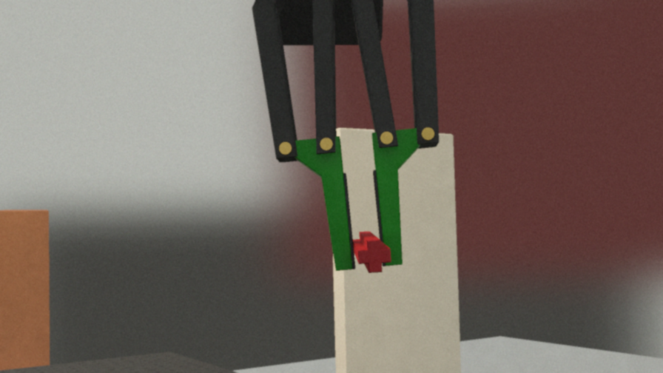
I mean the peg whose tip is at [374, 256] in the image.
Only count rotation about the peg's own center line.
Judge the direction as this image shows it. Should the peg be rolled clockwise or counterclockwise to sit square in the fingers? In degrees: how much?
counterclockwise, 2 degrees
